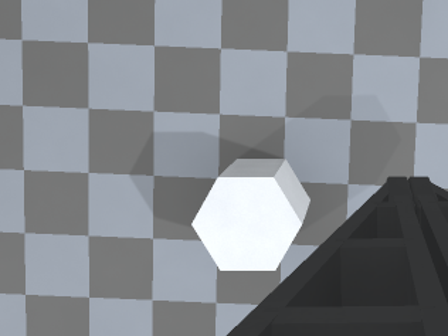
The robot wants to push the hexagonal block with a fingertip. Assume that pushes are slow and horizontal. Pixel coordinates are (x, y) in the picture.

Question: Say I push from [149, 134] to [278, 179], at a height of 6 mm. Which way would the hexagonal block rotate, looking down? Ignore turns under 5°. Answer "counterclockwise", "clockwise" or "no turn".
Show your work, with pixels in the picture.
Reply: In the picture, it goes mostly right.
The center of mass is at [254, 211]. Projected to the push's height, it's at [259, 203].
The push's line passes above the center of mass.
Pushing right, above the center of mass, turns it clockwise.
Answer: clockwise
